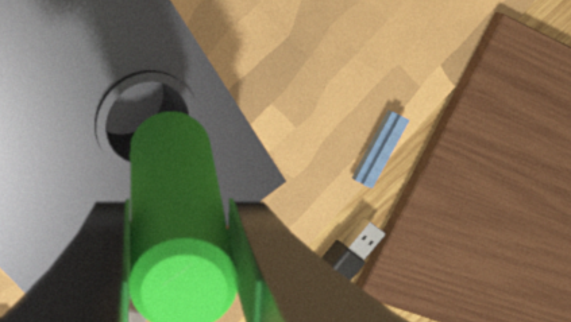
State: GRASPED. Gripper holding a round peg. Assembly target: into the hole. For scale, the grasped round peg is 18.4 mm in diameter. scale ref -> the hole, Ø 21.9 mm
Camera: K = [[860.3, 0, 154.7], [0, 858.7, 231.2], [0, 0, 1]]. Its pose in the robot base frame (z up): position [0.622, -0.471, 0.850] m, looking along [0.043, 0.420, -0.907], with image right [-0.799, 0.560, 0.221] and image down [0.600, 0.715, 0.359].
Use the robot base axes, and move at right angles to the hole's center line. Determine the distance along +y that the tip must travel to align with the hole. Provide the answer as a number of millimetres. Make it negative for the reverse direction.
+1.1

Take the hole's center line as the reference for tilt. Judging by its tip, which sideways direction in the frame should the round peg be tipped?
Left

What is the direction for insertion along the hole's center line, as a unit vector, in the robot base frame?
[0.00, -0.14, -0.99]

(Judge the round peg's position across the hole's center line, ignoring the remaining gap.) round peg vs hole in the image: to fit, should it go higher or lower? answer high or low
low

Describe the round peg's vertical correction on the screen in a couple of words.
Move it down

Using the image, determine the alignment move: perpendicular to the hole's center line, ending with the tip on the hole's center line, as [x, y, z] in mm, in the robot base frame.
[0.7, 1.1, -0.2]
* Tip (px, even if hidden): (170, 146)
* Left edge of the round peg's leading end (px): (139, 146)
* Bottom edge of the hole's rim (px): (148, 164)
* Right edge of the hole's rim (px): (189, 119)
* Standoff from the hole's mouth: 18.3 mm
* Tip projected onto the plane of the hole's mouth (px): (147, 119)
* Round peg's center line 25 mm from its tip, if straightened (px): (207, 190)
